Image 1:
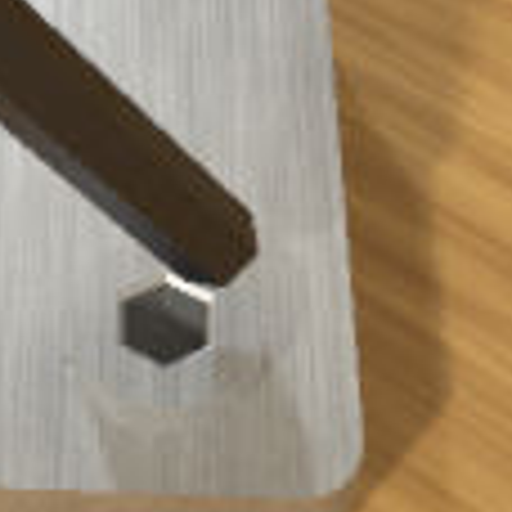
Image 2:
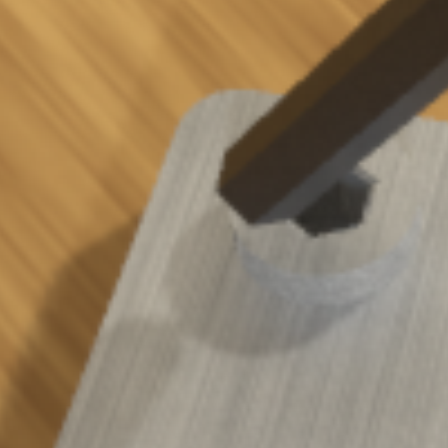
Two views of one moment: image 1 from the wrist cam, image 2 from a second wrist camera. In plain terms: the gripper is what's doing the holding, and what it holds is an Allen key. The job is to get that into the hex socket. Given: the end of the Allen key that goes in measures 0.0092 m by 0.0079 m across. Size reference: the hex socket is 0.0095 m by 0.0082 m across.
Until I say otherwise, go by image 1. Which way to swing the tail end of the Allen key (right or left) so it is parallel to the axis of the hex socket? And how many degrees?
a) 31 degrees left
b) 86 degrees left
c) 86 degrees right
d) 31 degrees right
d
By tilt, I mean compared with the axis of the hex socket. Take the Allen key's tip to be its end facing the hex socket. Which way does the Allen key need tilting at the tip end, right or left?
Left
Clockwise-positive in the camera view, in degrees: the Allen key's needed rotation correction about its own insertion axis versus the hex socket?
6°
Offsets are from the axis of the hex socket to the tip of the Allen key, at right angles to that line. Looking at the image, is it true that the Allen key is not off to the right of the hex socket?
No
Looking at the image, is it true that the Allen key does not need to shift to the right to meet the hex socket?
Yes
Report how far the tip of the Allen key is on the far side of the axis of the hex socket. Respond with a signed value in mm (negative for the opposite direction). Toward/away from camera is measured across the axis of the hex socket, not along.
4.5
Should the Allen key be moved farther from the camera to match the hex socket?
No
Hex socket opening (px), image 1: (165, 320)
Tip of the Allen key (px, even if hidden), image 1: (221, 250)
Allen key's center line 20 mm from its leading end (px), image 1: (107, 149)
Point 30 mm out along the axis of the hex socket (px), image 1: (169, 139)
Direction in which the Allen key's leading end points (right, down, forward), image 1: [0.62, 0.50, 0.60]
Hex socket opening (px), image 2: (324, 194)
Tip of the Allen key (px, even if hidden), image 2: (256, 188)
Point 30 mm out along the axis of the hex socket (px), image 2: (301, 10)
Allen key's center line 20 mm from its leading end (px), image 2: (355, 100)
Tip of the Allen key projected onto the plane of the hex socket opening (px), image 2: (262, 221)
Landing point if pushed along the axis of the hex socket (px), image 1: (219, 283)
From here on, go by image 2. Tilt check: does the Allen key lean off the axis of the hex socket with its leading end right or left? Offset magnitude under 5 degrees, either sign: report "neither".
Left
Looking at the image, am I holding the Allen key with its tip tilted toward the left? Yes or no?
Yes
